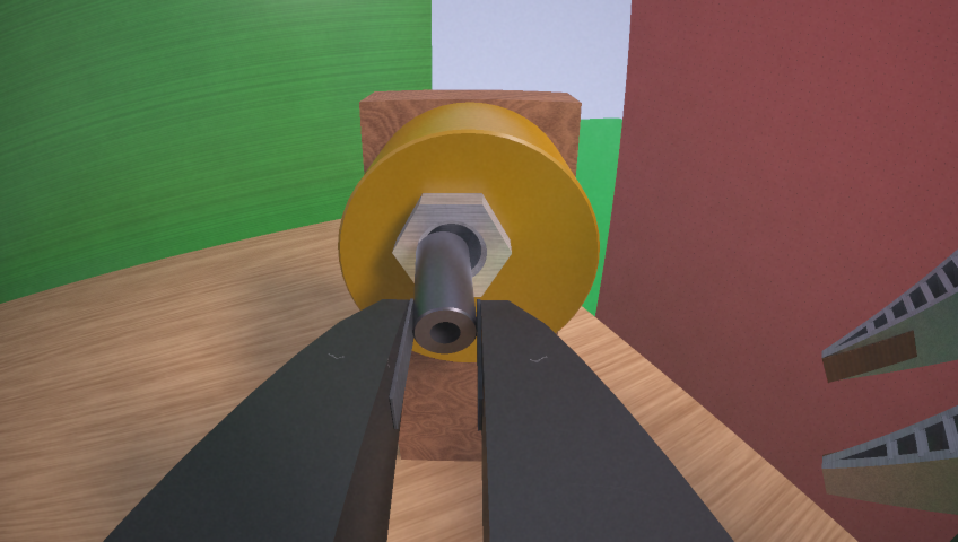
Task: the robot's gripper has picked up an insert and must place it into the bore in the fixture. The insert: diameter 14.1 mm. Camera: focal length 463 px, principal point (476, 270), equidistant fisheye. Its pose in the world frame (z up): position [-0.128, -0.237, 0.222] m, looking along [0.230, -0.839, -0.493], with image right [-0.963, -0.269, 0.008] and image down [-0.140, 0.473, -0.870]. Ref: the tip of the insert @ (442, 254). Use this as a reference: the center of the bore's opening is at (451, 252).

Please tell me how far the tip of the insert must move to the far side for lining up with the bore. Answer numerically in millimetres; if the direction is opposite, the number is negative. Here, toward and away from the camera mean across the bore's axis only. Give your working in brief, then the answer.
Tip at (442, 254), bore at (451, 252)
Gap along the axis ≈ 2.1 mm
Pushed straight in, it lands at (442, 250)
Its miss has a component of 1.6 px to the near side
Scale that way ≈ 3.31 px/mm
Offset = 1.6 / 3.31 = 0.5 mm
Final answer: 0.5
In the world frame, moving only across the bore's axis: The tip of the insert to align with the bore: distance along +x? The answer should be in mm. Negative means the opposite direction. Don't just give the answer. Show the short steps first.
Move right ≈ 2.4 mm, along [-0.96, -0.27, -0.12]
Move to the far side ≈ 0.5 mm, along [0.11, 0.03, -0.99]
x: 2.4 × -0.96 + 0.5 × 0.11 = -2.2 mm
Final answer: -2.2
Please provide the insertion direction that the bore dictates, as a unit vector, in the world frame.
[0.27, -0.96, 0.00]
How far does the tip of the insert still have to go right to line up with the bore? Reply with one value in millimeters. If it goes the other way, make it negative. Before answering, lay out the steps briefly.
Tip at (442, 254), bore at (451, 252)
Gap along the axis ≈ 2.1 mm
Pushed straight in, it lands at (442, 250)
Its miss has a component of 9.0 px left
Scale that way ≈ 3.73 px/mm
Offset = 9.0 / 3.73 = 2.4 mm
Final answer: 2.4
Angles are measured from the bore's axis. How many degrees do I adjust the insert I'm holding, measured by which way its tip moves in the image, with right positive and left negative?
5°
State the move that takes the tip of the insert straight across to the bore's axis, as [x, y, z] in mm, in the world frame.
[-2.2, -0.6, -0.8]
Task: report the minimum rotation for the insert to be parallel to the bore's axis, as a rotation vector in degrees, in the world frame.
[7, 2, -4]
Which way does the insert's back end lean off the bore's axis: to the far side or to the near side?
Far side
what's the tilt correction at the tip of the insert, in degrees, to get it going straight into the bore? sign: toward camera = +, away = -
-7°
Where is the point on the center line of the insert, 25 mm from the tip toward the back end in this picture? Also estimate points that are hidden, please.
(444, 318)
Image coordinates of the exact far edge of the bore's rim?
(448, 278)
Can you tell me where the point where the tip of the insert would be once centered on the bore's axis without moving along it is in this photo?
(451, 256)
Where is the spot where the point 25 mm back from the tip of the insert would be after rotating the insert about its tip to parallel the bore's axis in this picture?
(435, 307)
